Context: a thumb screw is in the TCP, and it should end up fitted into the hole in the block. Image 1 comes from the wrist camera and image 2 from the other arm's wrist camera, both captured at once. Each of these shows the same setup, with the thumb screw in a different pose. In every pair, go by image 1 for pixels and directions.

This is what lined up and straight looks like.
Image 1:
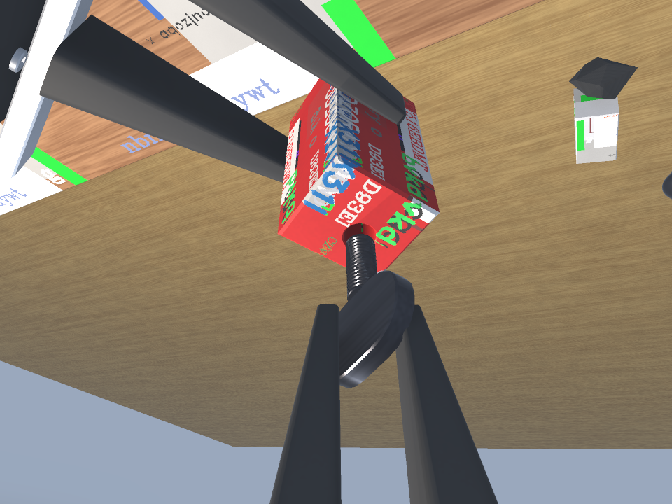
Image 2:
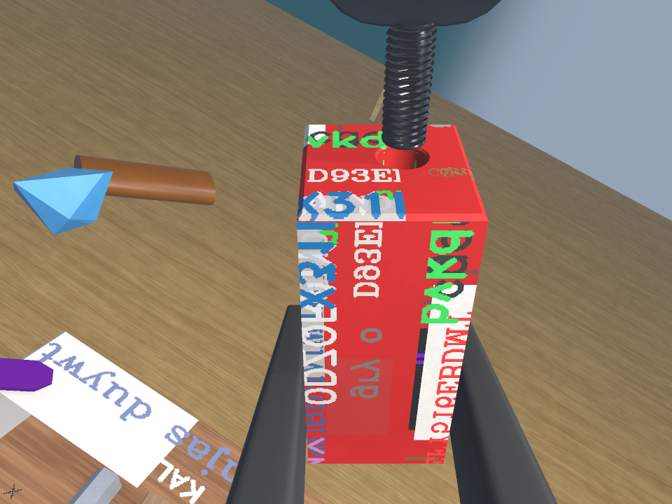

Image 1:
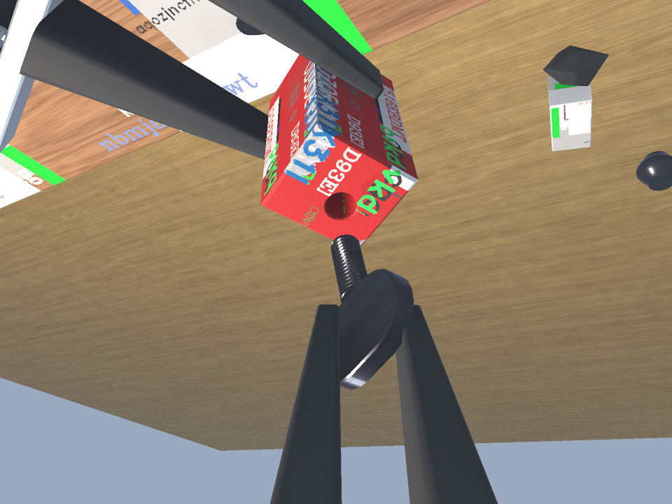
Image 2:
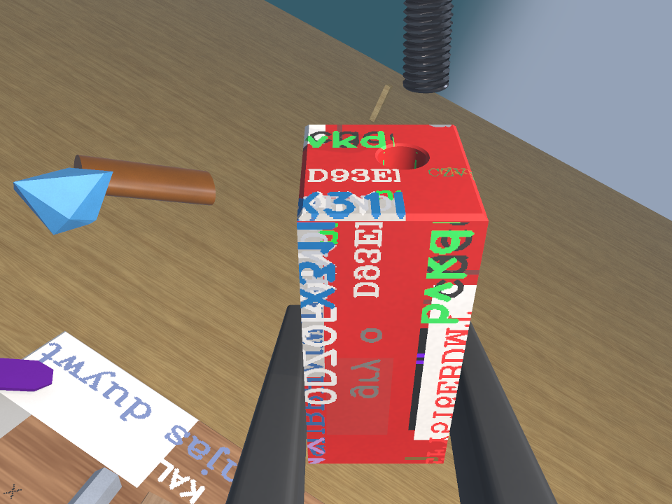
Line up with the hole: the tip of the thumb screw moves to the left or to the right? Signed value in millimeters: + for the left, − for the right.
0
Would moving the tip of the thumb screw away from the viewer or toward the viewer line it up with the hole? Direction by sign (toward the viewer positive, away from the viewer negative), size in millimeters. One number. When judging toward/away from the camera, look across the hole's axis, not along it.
3
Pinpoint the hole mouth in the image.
[341, 206]
